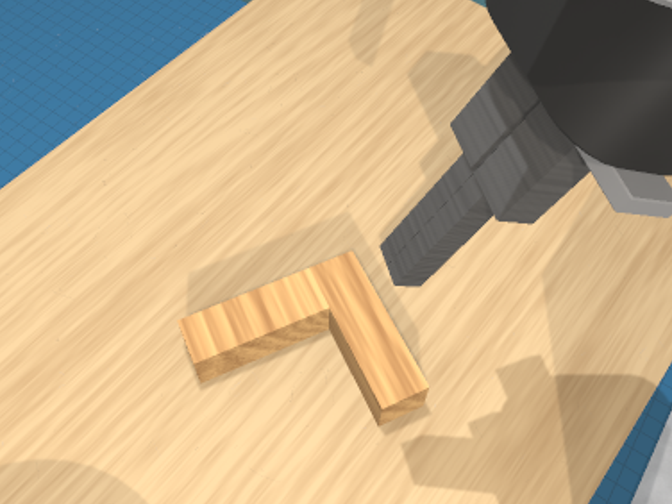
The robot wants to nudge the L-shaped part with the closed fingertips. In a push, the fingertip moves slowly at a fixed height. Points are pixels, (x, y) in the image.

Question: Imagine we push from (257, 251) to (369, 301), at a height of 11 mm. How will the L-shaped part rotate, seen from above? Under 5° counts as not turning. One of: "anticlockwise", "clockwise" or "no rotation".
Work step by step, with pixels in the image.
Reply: In the image, it goes mostly right.
The center of mass is at (313, 330).
The push's line passes above the center of mass.
Pushing right, above the center of mass, turns it clockwise.
Answer: clockwise
